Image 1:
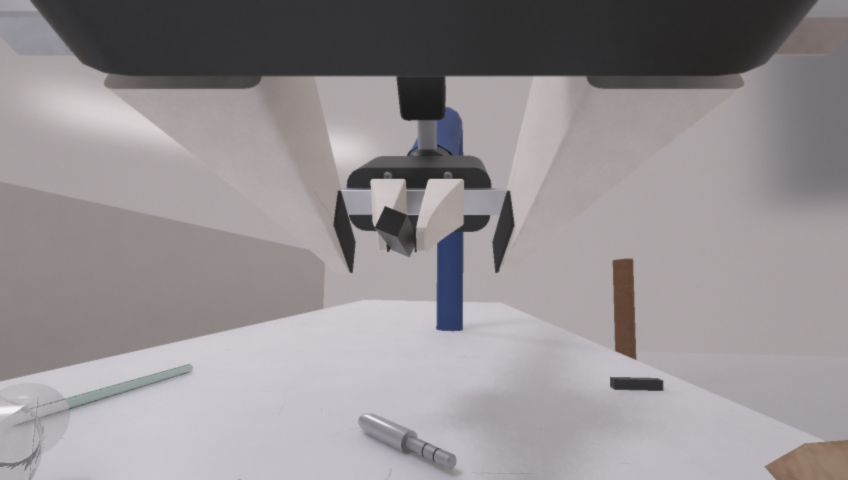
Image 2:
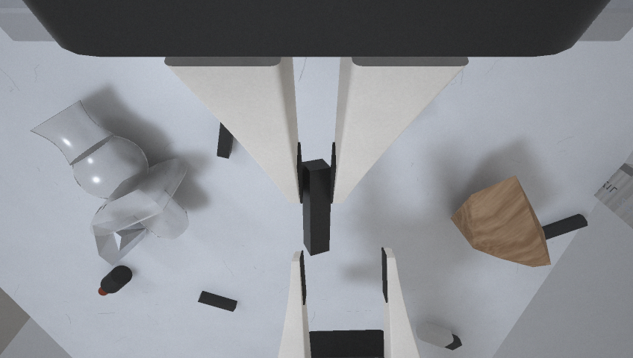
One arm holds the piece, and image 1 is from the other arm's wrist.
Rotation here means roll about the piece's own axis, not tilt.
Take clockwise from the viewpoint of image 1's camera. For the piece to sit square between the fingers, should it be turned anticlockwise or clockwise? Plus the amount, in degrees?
22° anticlockwise
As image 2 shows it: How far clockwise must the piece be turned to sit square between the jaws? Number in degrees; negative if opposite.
+22
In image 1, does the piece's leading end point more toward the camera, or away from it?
toward
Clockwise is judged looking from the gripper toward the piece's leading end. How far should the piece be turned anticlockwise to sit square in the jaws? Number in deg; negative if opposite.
-22
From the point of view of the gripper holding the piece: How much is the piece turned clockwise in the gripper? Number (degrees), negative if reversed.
-22
